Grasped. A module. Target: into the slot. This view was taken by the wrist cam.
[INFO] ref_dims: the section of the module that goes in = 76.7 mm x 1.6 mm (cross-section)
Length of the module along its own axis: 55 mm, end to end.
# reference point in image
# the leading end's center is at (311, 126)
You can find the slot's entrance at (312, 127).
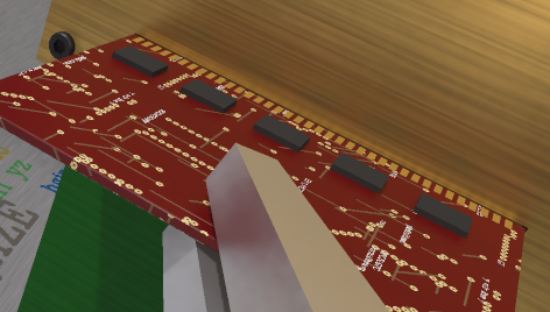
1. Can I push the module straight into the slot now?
Yes. It's lined up and straight, so slide it straight in.
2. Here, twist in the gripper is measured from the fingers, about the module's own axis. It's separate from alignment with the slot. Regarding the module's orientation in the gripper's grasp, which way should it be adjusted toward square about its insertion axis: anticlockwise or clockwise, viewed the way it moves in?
Clockwise
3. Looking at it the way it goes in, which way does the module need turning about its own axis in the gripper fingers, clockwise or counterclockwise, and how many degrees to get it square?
13.1° clockwise
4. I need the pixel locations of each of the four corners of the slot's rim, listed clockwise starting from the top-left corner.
(139, 34), (522, 225), (513, 235), (135, 45)
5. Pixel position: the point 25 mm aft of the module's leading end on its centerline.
(269, 166)
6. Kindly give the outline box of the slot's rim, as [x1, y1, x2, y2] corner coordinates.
[135, 34, 522, 235]
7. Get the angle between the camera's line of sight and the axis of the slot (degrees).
19.5
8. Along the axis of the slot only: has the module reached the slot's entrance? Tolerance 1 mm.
yes
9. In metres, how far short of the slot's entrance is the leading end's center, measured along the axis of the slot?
0.0002 m
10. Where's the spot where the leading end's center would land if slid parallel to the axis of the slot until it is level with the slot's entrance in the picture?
(311, 126)
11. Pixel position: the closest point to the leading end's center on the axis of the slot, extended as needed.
(311, 127)
